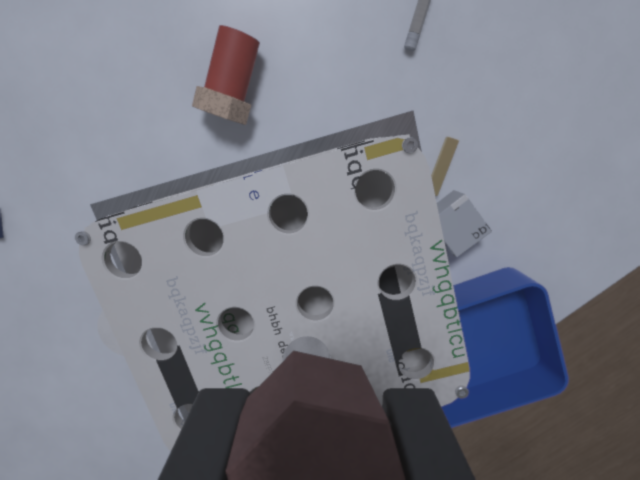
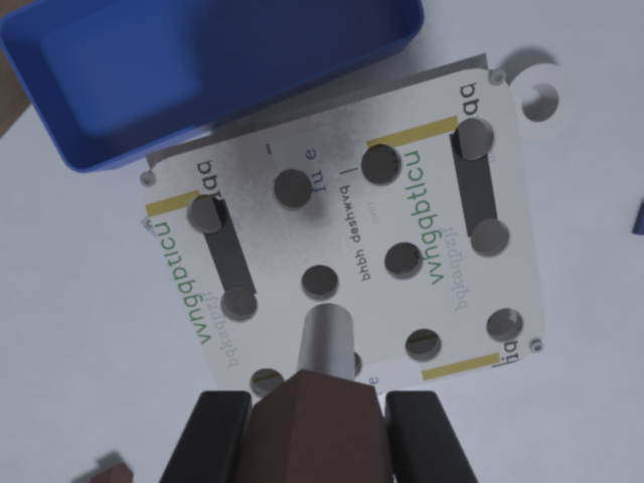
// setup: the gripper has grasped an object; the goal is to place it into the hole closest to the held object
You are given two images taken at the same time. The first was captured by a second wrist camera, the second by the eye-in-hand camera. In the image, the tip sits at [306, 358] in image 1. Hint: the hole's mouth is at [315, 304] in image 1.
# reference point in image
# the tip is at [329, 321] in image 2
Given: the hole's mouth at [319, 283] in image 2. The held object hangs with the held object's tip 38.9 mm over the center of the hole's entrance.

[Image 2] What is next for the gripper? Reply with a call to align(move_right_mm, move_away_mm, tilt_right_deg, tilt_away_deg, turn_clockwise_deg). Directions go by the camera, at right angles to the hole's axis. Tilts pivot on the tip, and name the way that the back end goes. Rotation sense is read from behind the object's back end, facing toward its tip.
align(-2.7, 1.7, 4, -11, 0)
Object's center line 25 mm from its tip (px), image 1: [310, 392]
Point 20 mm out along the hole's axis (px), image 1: [315, 326]
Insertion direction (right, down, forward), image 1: [0.00, -0.26, 0.96]
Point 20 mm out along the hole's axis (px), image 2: [320, 302]
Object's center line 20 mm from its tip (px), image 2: [325, 367]
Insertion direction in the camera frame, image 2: [0.00, -0.26, 0.96]
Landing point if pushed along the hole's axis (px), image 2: [326, 278]
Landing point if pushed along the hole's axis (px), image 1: [308, 308]
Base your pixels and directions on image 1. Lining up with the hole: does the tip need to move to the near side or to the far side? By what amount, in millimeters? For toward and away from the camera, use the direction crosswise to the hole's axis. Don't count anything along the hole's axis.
1.9 mm to the near side
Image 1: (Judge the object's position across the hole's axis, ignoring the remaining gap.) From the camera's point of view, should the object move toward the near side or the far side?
Toward the near side.
